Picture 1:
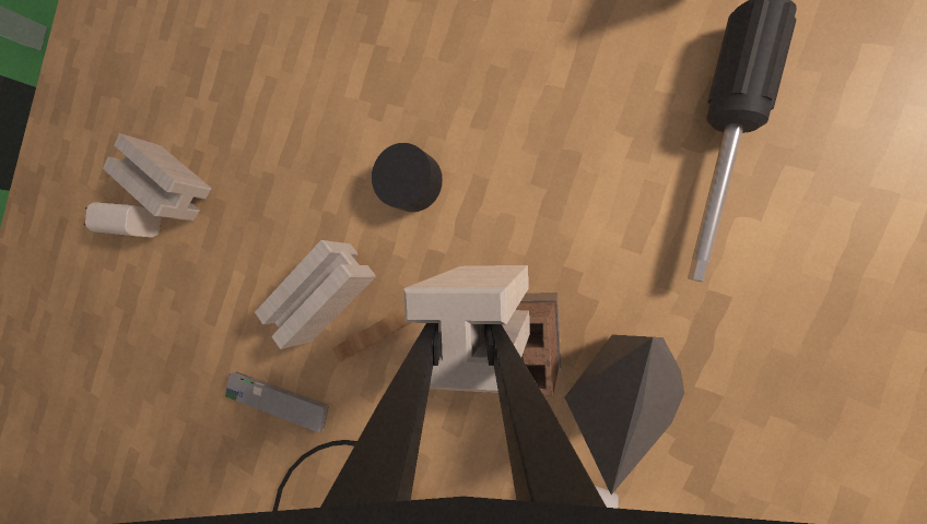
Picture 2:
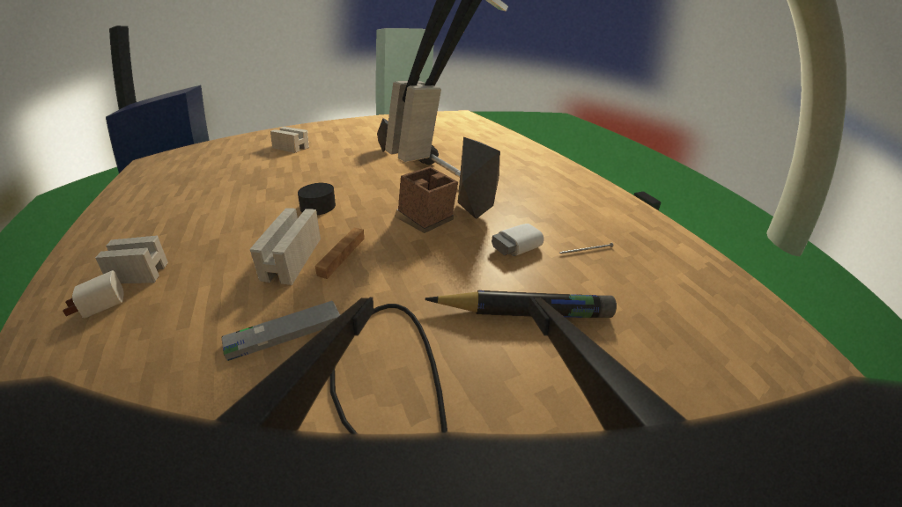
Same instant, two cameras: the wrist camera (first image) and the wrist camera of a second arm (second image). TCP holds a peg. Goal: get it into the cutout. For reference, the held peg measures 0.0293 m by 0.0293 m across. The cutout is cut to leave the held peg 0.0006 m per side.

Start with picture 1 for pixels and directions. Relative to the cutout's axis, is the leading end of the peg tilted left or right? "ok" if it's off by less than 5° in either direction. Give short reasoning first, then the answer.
Leading end at (495, 298)
50 mm back along its center line: (468, 326)
If it were straight, that would be at (460, 326)
The difference has a component of 7.1 px right
At about 3.02 px/mm, that's 7.1 / 3.02 = 2.4 mm
Its rear end leans asin(2.4 / 50) = 3° that way, so its leading end points left
Answer: ok
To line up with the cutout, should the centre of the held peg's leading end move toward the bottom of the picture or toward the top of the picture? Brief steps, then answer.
Leading end at (495, 298), cutout at (510, 356)
Gap along the axis ≈ 12.3 mm
Pushed straight in, it lands at (500, 294)
Its miss has a component of 61.5 px toward the top of the picture
Scale that way ≈ 2.11 px/mm
Offset = 61.5 / 2.11 = 29.1 mm
Answer: down
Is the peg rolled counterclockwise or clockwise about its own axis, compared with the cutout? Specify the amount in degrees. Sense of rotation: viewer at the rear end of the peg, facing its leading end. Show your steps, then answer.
Across its leading end, its midline runs from (494, 268) to (496, 329)
Matched to the cutout, that would run from (492, 268) to (497, 329)
So it's rolled about 2° clockwise
Answer: clockwise, 2°
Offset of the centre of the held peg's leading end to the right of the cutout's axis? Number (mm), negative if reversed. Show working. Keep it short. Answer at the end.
Leading end at (495, 298), cutout at (510, 356)
Gap along the axis ≈ 12.3 mm
Pushed straight in, it lands at (500, 294)
Its miss has a component of 10.4 px left
Scale that way ≈ 2.13 px/mm
Offset = 10.4 / 2.13 = 4.9 mm
Answer: -4.9
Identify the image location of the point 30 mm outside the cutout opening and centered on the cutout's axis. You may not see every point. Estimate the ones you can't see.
(496, 379)
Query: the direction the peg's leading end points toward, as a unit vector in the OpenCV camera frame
[0.25, -0.09, 0.96]
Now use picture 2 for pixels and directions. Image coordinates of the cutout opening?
(429, 178)
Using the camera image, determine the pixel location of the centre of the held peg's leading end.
(407, 154)
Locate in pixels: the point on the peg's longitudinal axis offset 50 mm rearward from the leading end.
(414, 102)
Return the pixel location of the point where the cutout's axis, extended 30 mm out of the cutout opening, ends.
(433, 147)
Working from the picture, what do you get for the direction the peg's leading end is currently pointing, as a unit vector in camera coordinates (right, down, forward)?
[-0.18, 0.79, 0.59]
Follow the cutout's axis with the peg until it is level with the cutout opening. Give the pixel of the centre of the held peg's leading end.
(405, 166)
